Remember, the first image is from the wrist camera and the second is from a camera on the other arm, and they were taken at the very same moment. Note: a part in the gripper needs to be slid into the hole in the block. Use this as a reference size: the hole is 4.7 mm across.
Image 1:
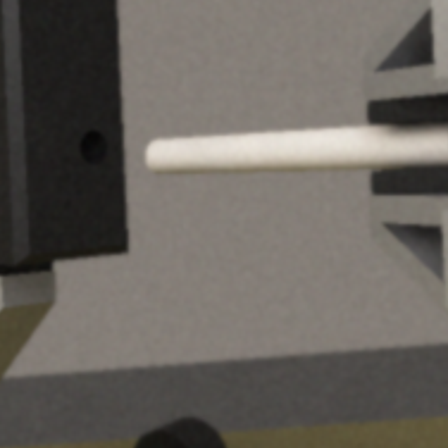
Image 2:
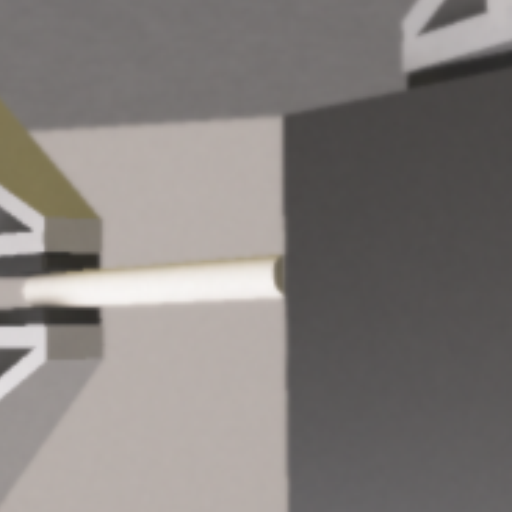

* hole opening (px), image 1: (93, 147)
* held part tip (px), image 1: (159, 157)
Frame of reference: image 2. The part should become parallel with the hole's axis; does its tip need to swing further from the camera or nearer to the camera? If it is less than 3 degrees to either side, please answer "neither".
neither
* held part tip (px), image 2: (287, 275)
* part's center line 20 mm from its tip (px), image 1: (286, 151)
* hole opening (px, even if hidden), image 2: (370, 286)
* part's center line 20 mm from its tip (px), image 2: (149, 284)
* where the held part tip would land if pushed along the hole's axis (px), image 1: (101, 159)
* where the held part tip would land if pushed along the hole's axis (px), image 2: (379, 269)
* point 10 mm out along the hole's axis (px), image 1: (145, 144)
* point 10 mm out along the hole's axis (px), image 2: (286, 291)
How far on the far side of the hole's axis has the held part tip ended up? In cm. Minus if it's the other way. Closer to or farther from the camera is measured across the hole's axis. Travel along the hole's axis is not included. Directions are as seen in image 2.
+0.1
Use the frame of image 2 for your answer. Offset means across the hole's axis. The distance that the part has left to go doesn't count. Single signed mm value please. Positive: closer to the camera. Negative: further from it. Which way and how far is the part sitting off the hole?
-1
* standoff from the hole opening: 1.1 cm
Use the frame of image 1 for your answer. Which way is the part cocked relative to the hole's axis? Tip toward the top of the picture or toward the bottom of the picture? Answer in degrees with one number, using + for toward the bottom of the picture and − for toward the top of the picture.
0
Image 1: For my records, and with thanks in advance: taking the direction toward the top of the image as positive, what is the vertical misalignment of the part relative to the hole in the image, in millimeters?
-2 mm
